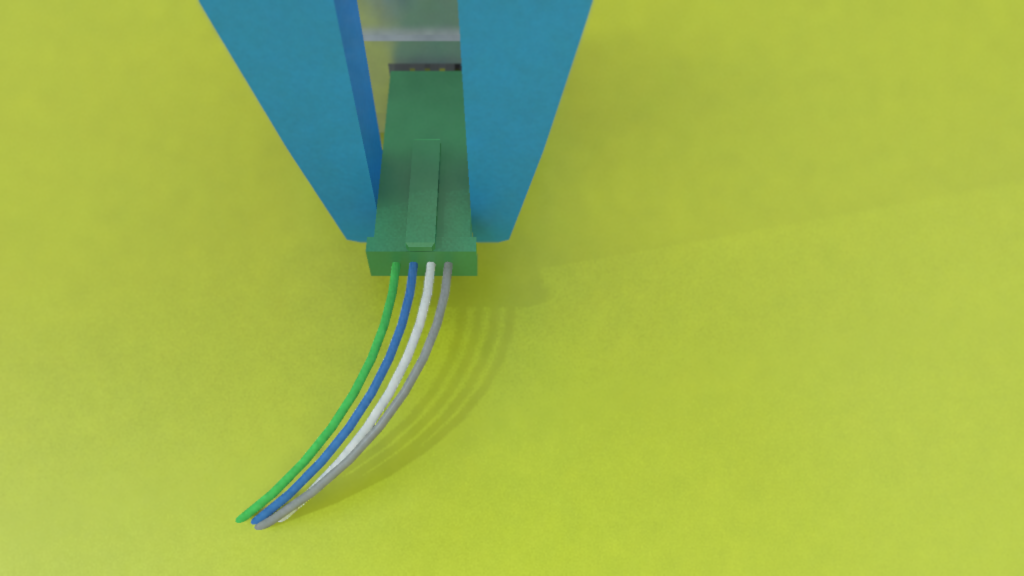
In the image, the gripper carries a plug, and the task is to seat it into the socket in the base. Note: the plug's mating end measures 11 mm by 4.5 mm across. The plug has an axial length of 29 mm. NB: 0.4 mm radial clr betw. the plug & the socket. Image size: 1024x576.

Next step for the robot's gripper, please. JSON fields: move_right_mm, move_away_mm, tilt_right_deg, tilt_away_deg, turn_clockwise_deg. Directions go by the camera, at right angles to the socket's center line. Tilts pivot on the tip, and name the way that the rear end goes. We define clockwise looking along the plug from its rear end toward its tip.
{"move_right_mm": 0.0, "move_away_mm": 0.3, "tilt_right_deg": 0, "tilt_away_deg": 0, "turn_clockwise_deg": 0}

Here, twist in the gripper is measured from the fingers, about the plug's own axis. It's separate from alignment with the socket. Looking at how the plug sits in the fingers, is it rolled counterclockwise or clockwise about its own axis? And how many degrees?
0°

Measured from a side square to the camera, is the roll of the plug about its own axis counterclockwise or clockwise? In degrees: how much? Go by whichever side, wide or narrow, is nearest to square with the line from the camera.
7° counterclockwise
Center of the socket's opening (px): (434, 78)
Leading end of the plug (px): (434, 81)
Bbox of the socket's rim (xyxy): [387, 63, 479, 92]
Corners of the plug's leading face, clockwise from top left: (390, 69), (475, 69), (476, 94), (394, 94)
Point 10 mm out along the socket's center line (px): (430, 134)
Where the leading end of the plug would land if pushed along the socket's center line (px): (434, 76)
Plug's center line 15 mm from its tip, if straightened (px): (428, 168)
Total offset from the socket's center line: 0.3 mm
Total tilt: 0°
